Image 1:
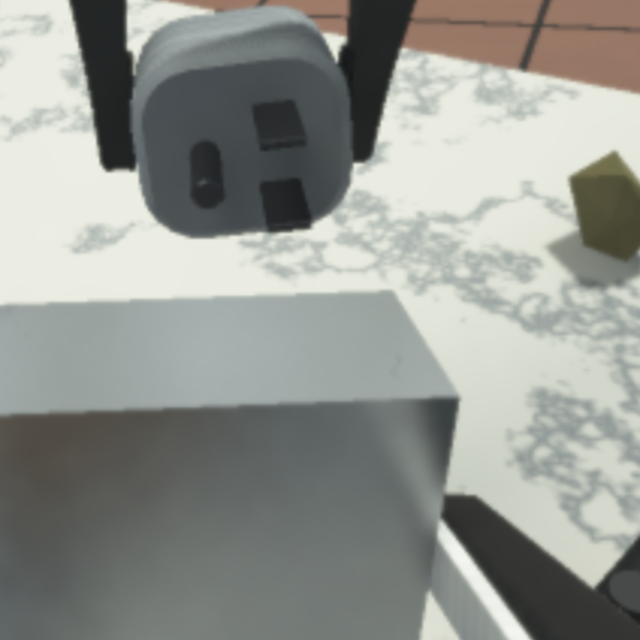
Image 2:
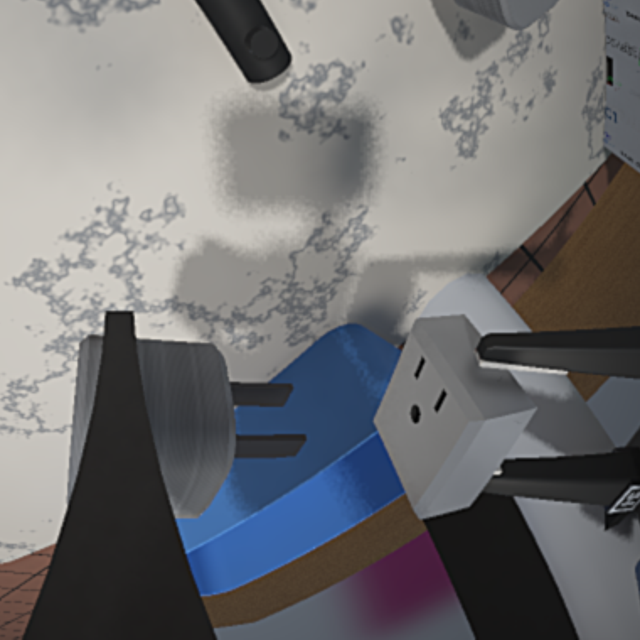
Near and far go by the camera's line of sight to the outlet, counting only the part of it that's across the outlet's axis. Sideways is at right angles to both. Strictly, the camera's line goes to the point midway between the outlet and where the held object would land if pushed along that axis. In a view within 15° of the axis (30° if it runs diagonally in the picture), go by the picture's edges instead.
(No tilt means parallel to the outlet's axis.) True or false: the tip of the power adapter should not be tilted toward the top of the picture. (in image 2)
False

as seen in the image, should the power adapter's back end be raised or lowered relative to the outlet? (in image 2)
it should be lowered.

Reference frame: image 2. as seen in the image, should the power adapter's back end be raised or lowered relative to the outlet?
it should be lowered.

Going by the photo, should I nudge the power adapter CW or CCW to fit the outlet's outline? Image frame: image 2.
Nudge it 8° CCW.

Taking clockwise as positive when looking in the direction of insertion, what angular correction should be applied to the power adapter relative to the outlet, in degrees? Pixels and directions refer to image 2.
-8°

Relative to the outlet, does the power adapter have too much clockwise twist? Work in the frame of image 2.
Yes.

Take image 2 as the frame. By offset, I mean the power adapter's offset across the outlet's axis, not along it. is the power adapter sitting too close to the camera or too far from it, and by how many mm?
too close to the camera, 13.0 mm

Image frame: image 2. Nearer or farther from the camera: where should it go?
farther

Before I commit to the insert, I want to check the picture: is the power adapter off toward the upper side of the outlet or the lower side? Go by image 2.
It's off toward the lower side in the picture.

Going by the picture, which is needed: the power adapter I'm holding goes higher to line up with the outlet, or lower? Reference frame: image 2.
higher

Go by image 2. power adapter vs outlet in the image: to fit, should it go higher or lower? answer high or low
high

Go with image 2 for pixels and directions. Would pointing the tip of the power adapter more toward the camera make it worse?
No

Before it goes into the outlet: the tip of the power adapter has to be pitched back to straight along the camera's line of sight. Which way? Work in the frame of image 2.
Toward the lens

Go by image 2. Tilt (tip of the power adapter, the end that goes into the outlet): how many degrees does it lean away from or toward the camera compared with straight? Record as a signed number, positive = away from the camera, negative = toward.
5°
